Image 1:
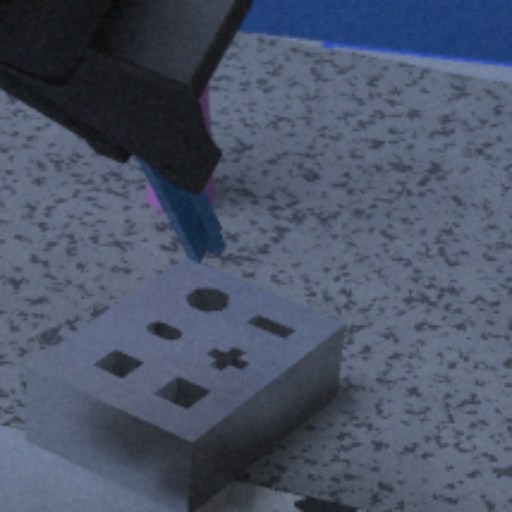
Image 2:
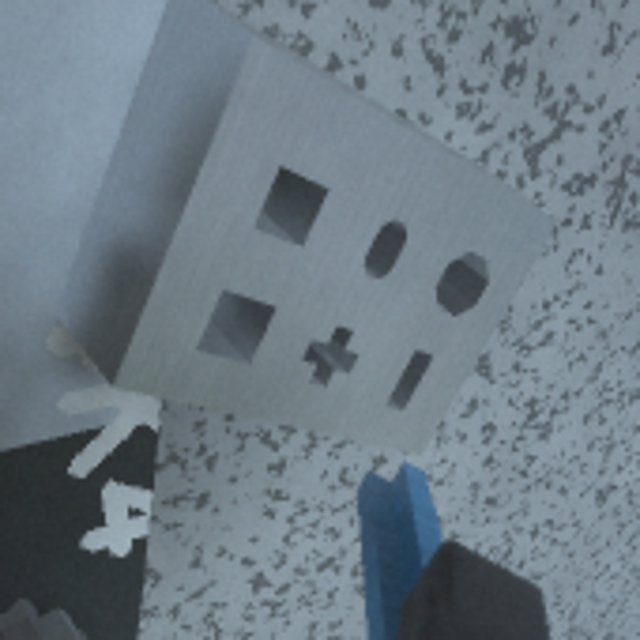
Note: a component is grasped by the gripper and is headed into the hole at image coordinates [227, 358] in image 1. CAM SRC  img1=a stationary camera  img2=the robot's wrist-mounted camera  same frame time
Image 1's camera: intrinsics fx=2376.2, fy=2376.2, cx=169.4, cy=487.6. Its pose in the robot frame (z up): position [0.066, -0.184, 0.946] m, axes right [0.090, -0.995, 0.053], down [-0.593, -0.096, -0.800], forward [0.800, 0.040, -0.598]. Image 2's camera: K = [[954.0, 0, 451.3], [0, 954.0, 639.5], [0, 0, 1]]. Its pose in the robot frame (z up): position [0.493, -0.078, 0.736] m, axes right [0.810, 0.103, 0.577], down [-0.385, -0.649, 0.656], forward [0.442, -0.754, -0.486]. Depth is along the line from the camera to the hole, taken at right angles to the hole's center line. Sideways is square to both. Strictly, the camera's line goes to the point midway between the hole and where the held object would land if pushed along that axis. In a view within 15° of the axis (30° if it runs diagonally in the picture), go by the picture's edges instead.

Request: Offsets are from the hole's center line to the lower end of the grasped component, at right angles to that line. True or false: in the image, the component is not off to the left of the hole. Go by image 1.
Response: False

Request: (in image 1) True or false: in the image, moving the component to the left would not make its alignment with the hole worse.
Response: False

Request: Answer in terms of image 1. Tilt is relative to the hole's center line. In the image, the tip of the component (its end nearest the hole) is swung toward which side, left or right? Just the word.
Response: right

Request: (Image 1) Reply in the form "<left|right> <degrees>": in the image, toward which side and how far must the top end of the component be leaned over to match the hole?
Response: right 16

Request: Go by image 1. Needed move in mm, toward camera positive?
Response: -15 mm

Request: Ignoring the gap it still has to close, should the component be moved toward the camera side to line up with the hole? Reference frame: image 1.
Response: No

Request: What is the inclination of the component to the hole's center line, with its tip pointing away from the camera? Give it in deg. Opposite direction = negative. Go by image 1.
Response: +30
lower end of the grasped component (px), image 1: [205, 243]
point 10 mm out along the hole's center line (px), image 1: [230, 325]
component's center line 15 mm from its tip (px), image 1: [189, 211]
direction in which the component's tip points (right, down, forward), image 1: [0.26, 0.40, 0.88]
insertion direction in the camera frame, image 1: [-0.05, 0.80, 0.60]
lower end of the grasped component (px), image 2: [395, 496]
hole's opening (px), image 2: [331, 357]
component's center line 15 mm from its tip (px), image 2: [403, 550]
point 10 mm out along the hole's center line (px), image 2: [362, 388]
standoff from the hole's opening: 42 mm
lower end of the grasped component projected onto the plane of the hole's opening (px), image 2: [250, 342]
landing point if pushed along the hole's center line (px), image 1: [195, 388]
